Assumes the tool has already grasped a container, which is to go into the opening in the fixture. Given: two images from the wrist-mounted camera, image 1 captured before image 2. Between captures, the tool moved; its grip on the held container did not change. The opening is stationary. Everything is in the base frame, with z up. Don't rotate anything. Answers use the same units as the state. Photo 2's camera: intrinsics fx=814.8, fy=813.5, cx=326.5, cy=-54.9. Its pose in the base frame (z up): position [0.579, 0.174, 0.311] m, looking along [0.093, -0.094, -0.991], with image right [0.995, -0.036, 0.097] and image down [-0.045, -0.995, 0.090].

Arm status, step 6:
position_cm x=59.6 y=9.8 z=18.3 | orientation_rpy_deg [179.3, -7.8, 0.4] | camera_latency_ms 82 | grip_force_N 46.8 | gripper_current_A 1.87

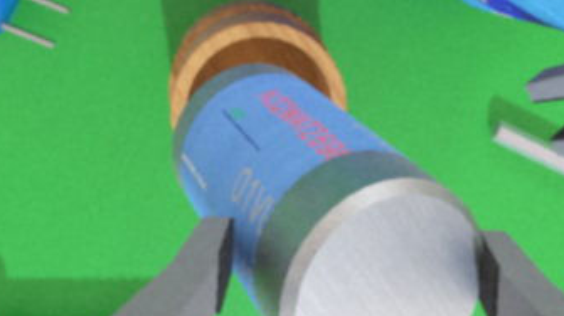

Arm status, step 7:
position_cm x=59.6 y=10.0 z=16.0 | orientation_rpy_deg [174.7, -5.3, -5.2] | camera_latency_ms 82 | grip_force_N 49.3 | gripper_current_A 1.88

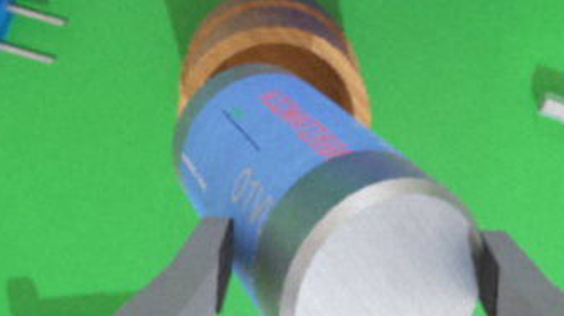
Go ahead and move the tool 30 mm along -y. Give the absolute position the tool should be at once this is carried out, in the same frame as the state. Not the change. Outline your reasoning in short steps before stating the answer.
Now at x=59.6 y=10.0 z=16.0
Move by x=0.0 y=-3.0 z=0.0
x: 59.6 + 0.0 = 59.6
y: 10.0 - 3.0 = 7.0
z: 16.0 + 0.0 = 16.0
Answer: x=59.6 y=7.0 z=16.0
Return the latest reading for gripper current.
1.88 A
